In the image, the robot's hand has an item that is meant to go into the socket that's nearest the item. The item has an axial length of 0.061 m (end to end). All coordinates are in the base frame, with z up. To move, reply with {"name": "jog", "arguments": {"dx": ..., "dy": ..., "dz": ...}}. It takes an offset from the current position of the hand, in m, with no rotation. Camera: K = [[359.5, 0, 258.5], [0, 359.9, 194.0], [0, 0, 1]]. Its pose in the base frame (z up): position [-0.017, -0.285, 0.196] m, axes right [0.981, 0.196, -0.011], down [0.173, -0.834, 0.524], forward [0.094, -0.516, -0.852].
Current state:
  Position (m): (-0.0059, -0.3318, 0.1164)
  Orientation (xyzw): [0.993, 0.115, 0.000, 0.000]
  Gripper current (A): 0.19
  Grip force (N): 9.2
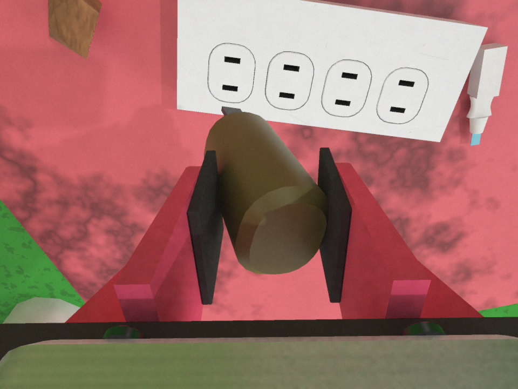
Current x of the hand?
-0.0059
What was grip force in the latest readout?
9.2 N
